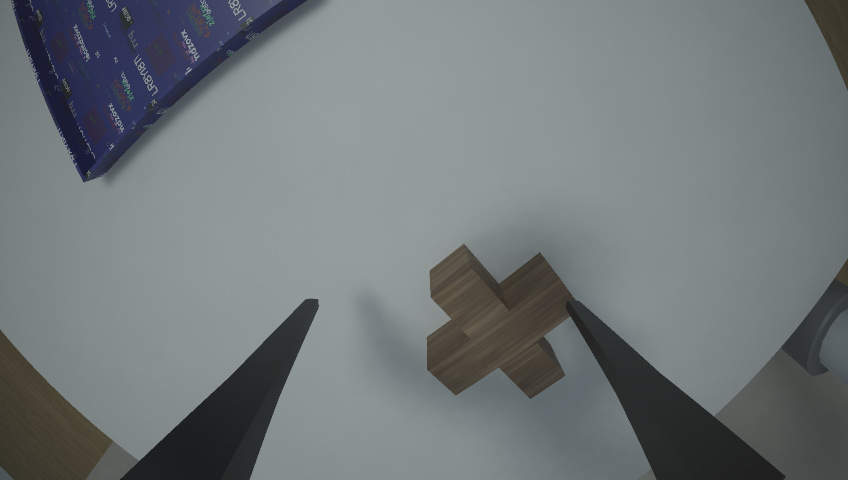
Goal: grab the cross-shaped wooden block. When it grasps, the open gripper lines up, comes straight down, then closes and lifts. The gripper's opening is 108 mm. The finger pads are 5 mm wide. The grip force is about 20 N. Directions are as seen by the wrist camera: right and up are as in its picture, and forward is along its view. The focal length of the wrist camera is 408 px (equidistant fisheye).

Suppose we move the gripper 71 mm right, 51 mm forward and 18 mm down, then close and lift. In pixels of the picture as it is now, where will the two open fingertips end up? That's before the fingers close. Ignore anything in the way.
(470, 321) and (642, 316)

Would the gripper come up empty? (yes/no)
yes

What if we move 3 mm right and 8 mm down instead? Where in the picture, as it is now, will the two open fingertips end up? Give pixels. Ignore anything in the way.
(325, 321) and (571, 322)

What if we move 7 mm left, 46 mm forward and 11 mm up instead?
(326, 270) and (525, 272)

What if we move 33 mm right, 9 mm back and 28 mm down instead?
(394, 373) and (636, 364)
